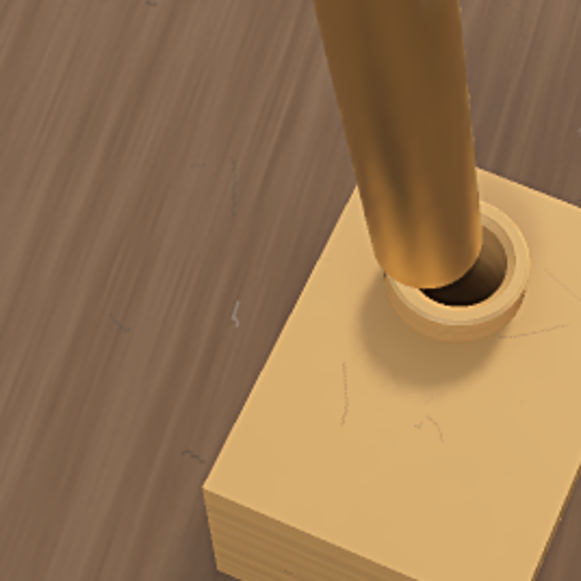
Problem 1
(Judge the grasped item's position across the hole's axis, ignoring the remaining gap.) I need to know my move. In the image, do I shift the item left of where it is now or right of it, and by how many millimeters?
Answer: Right of it, 3.2 mm
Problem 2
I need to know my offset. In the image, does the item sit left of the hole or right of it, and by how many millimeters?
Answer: Left of it, 3.2 mm
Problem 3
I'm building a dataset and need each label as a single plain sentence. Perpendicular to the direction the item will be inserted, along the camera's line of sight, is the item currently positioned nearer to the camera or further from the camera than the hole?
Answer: It is positioned nearer to the camera.
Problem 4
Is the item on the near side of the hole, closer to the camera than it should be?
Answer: Yes
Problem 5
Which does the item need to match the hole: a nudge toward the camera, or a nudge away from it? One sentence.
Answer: It needs a nudge away from the camera.
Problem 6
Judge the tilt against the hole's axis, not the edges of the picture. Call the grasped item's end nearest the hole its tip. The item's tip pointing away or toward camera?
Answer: away
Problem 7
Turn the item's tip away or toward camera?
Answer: toward
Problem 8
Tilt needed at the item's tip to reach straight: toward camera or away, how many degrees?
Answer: Toward, 5°
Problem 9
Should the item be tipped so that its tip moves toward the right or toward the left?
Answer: Its tip should move toward the left.
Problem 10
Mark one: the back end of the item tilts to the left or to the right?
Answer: left
